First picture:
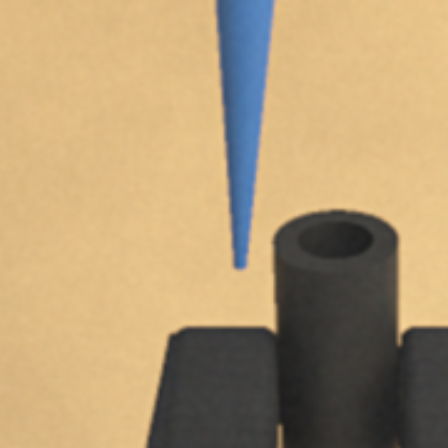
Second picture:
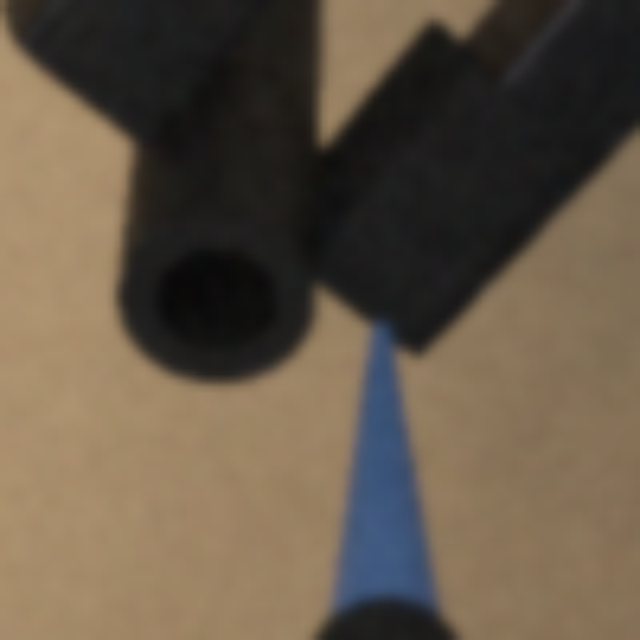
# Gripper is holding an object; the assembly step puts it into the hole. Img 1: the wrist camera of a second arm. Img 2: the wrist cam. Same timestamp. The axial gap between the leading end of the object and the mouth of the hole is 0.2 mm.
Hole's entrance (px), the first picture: (335, 239)
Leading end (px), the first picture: (240, 266)
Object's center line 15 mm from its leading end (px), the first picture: (242, 127)
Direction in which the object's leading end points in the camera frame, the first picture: [-0.05, 0.89, 0.45]
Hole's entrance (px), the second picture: (216, 300)
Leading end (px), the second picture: (380, 332)
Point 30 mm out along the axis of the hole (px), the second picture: (197, 590)
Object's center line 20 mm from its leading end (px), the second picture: (383, 489)
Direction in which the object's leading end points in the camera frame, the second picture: [0.01, -0.53, 0.85]
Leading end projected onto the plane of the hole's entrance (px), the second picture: (380, 330)
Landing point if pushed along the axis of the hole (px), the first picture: (240, 268)
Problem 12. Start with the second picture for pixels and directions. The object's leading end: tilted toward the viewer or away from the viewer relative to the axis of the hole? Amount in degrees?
Away, 6 degrees
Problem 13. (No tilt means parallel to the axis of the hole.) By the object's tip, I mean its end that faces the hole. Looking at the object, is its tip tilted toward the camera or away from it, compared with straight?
away
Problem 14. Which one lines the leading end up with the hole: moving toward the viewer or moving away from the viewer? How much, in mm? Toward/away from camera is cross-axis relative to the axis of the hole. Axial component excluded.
Toward, 1.8 mm
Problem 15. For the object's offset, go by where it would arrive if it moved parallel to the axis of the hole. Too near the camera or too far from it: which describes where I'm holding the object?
Too far from it.
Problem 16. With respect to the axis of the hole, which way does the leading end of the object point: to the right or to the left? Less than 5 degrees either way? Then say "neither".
neither
